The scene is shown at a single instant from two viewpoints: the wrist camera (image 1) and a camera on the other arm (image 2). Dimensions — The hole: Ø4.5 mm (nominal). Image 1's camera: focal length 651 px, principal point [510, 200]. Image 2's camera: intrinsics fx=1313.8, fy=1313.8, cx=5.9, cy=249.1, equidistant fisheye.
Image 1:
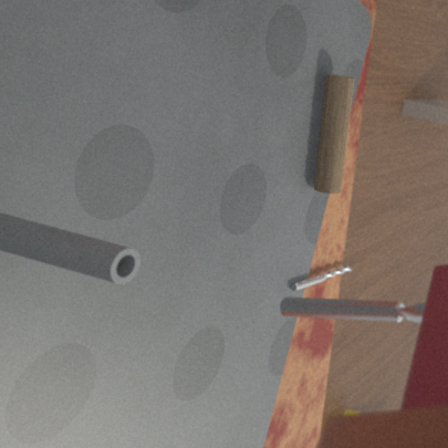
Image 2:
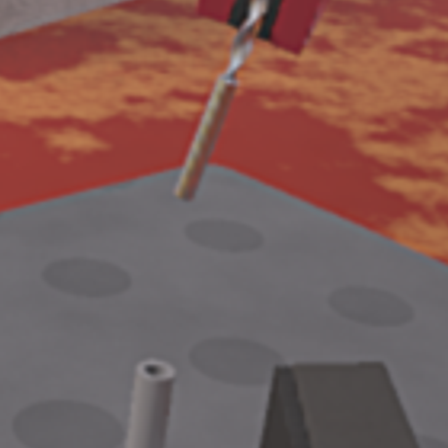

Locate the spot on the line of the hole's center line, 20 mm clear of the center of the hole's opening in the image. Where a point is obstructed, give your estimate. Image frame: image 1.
[215, 291]
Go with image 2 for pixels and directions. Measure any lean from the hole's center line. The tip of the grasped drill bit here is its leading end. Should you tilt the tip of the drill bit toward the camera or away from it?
toward
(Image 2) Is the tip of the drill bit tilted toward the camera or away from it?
away
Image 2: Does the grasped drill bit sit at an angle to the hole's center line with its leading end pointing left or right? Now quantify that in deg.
13° left
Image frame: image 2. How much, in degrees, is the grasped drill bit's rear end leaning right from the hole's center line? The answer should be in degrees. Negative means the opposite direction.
13
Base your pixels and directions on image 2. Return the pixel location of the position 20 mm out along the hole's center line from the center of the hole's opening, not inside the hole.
[168, 272]
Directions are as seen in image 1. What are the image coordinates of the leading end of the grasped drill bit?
[284, 306]
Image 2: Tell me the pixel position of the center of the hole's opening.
[155, 370]
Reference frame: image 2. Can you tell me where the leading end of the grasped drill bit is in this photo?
[183, 196]
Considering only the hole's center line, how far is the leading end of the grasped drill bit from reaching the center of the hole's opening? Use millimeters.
34.7 mm
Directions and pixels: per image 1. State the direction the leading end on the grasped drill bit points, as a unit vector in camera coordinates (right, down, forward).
[-0.96, 0.01, 0.28]
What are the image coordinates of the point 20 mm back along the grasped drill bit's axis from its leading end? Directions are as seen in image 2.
[222, 95]
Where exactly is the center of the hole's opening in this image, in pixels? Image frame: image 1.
[125, 266]
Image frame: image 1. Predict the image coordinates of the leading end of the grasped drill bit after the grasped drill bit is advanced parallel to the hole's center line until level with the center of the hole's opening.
[124, 262]
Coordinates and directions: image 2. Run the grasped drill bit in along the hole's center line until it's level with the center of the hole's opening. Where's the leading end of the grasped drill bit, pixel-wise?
[160, 370]
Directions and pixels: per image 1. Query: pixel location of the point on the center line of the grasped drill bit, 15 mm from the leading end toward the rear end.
[358, 309]
